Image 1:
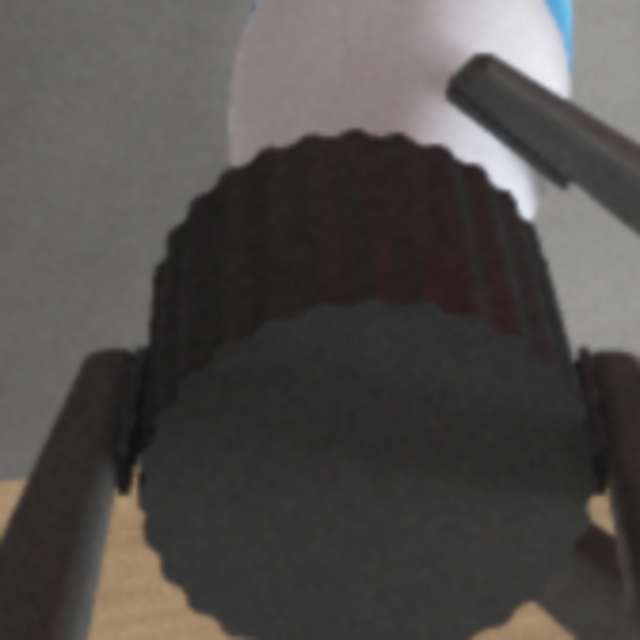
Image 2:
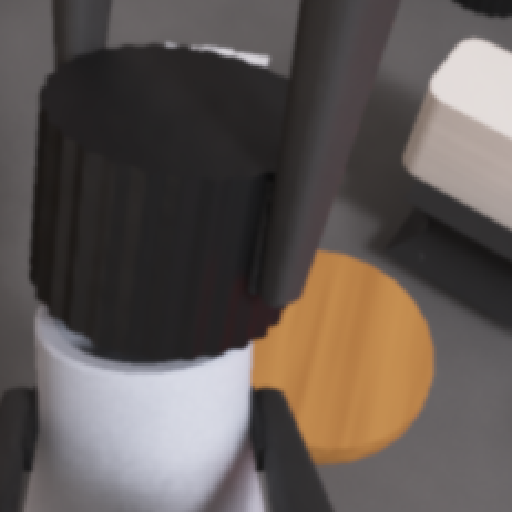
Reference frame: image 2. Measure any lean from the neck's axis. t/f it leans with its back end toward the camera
true
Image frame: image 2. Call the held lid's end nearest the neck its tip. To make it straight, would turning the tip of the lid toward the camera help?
Yes
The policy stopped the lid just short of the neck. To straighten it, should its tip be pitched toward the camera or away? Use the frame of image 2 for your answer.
Its tip should be pitched toward the camera.
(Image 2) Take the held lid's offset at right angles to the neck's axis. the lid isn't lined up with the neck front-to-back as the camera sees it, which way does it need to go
forward, toward the camera
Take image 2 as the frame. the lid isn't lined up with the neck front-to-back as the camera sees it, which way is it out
back, away from the camera
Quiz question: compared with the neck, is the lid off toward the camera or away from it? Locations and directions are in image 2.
Away from it
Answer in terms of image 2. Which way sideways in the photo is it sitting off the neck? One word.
right
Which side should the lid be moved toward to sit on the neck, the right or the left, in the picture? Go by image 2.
left
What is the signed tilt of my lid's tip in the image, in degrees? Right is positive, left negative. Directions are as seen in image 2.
-6°
